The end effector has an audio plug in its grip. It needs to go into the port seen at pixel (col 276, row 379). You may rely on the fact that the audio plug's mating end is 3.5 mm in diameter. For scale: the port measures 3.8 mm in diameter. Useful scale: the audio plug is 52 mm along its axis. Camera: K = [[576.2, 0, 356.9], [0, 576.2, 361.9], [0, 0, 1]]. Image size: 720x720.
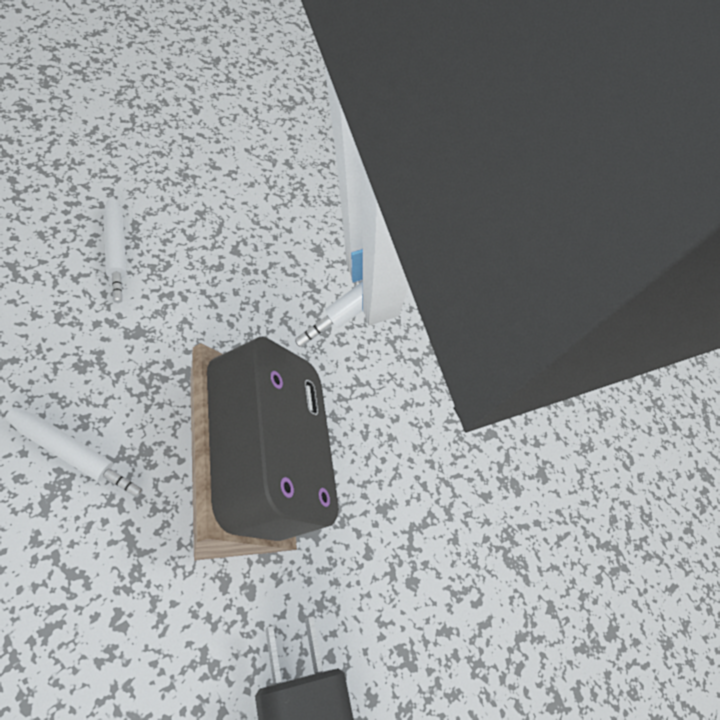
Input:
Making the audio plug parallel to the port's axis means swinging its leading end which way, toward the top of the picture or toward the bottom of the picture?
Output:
Up
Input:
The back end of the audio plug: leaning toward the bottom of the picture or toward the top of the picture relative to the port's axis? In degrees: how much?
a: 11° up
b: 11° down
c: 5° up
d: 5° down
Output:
a
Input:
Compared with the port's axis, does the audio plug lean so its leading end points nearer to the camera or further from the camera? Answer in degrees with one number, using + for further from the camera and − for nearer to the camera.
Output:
-15
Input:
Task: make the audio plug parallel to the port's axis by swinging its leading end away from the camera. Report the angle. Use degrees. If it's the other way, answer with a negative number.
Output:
15
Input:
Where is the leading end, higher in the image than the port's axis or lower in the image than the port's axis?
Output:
Higher
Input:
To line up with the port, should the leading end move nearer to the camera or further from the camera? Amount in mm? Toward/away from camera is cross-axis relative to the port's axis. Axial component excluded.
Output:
Further, 0.7 mm
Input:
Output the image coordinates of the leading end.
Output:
x=297, y=343
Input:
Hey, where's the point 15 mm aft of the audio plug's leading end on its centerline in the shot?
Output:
x=334, y=316
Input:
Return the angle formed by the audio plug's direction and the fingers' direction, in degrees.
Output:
73°
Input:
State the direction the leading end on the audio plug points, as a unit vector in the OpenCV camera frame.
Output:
[-0.81, 0.57, 0.15]
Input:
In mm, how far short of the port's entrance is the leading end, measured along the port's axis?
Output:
13.0 mm
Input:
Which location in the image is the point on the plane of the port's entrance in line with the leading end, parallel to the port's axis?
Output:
x=265, y=358
